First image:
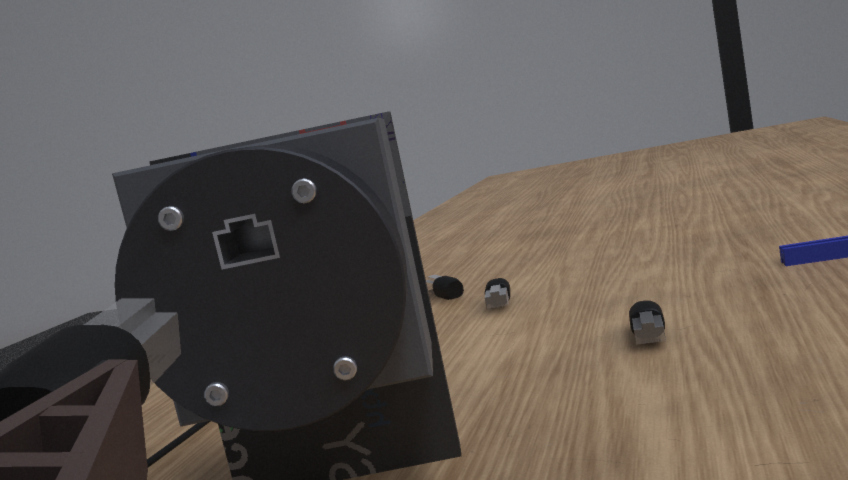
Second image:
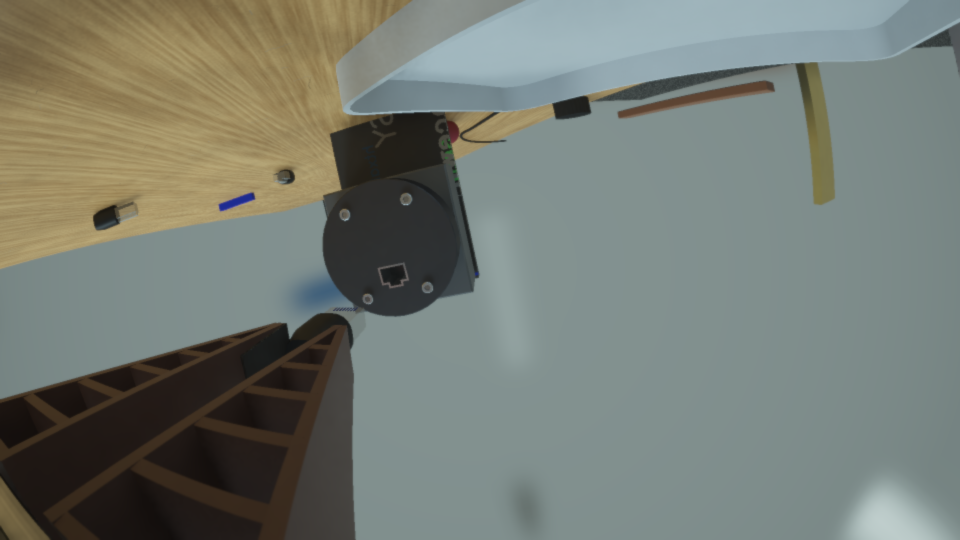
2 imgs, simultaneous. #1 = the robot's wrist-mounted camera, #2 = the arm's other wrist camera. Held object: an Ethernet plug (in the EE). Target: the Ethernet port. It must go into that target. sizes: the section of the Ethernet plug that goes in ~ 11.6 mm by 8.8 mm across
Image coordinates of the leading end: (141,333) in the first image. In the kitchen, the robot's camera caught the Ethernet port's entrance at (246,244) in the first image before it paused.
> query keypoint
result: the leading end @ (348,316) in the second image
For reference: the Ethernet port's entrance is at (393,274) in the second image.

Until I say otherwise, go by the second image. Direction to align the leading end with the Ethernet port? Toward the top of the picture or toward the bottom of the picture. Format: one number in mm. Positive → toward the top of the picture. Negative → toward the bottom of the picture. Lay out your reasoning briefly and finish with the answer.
Leading end at (348,316), Ethernet port at (393,274)
Gap along the axis ≈ 63.8 mm
Pushed straight in, it lands at (395,267)
Its miss has a component of 6.4 px toward the top of the picture
Scale that way ≈ 1.97 px/mm
Offset = 6.4 / 1.97 = 3.2 mm
Answer: -3.2
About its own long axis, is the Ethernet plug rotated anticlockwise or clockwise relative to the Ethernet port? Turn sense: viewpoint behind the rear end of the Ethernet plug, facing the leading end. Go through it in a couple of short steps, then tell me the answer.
Across its leading end, its midline runs from (347,303) to (350,329)
Matched to the Ethernet port, that would run from (345,304) to (352,329)
So it's rolled about 11° clockwise
Answer: Clockwise
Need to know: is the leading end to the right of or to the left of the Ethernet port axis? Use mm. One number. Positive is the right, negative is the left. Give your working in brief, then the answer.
Leading end at (348,316), Ethernet port at (393,274)
Gap along the axis ≈ 63.8 mm
Pushed straight in, it lands at (395,267)
Its miss has a component of 2.2 px to the right
Scale that way ≈ 1.96 px/mm
Offset = 2.2 / 1.96 = 1.1 mm
Answer: 1.1
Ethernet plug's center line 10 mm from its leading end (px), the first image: (114,356)
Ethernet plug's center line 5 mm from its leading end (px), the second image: (343,321)
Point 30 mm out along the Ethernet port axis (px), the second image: (375,293)
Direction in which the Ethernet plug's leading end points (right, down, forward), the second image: [0.01, -0.20, 0.98]
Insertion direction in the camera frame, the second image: [0.02, -0.26, 0.97]
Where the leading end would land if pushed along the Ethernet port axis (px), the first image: (241,258)
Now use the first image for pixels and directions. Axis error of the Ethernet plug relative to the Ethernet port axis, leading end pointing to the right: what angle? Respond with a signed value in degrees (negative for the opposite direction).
1
